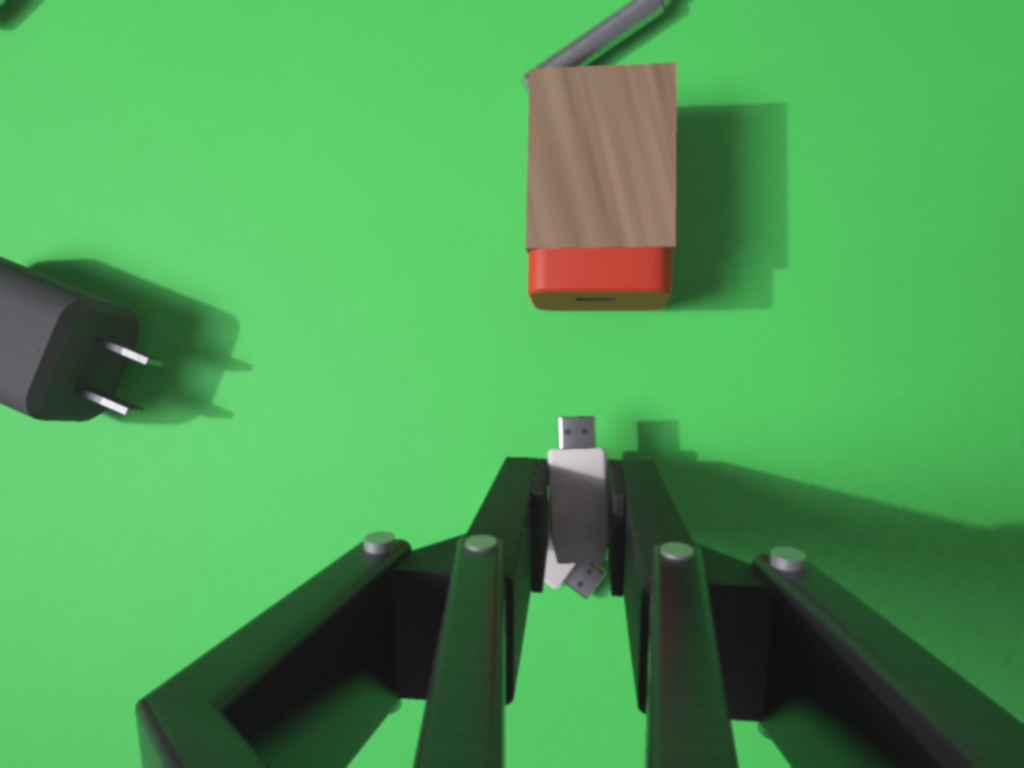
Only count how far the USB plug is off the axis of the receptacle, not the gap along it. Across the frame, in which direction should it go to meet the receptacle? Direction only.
right
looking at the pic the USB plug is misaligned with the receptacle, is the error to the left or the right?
to the left
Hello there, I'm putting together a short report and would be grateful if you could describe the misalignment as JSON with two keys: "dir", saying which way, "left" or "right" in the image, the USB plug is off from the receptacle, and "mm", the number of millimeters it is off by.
{"dir": "left", "mm": 4}
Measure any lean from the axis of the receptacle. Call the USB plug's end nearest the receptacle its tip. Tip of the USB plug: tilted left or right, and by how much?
Left by 2.9°
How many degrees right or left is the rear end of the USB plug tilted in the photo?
2.9° right.
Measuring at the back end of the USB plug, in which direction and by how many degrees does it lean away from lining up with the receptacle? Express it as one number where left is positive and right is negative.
-2.9°
